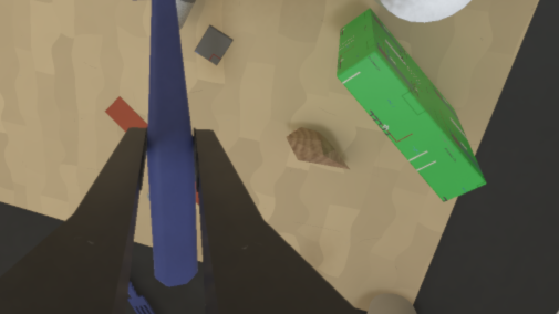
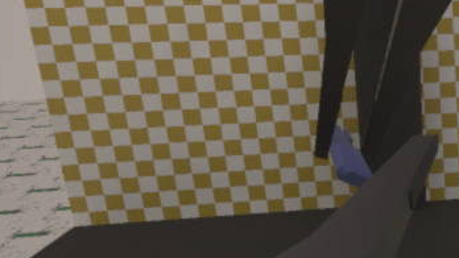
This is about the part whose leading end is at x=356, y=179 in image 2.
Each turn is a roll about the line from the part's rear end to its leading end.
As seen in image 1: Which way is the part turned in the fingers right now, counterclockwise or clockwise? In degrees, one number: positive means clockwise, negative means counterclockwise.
-14

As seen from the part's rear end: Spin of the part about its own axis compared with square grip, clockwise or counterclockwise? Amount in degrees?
Counterclockwise, 14°

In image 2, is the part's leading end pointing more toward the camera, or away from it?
Toward

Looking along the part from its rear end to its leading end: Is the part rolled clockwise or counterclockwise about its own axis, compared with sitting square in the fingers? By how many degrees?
Counterclockwise, 14°

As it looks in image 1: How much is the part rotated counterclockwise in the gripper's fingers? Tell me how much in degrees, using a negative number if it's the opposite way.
14
